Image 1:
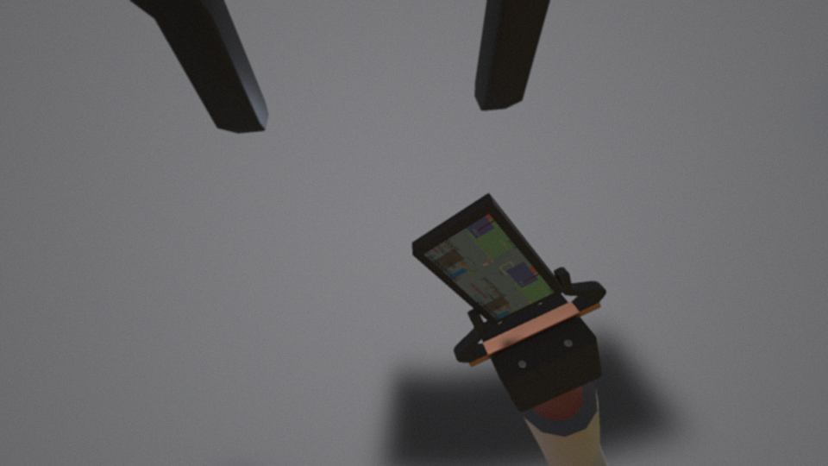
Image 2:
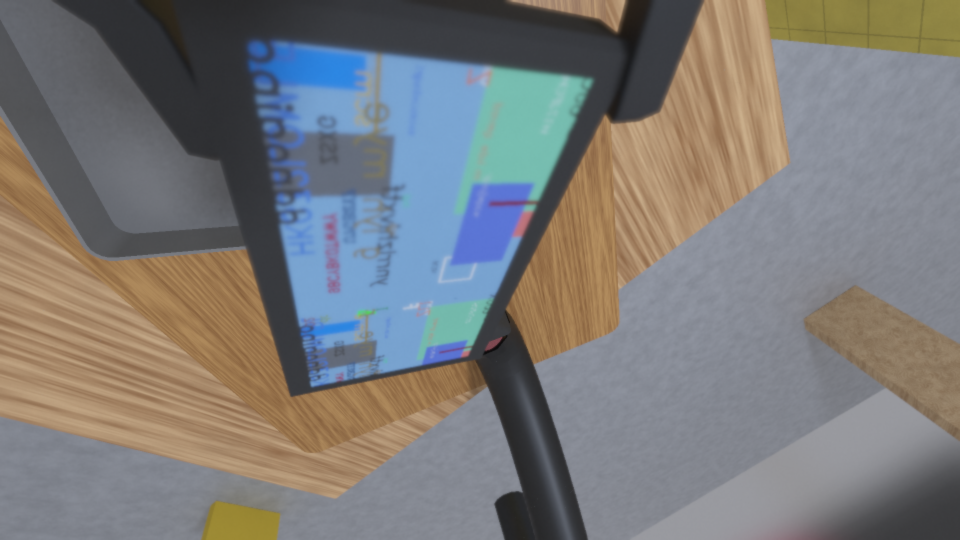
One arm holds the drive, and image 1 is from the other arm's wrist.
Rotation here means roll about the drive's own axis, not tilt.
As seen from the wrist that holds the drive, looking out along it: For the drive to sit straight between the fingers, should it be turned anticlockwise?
No
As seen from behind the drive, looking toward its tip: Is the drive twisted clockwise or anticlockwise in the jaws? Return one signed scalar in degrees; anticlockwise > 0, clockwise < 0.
11
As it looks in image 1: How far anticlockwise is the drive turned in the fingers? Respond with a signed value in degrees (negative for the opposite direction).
-11
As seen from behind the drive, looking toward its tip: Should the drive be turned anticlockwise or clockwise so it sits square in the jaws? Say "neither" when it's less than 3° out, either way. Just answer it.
Clockwise
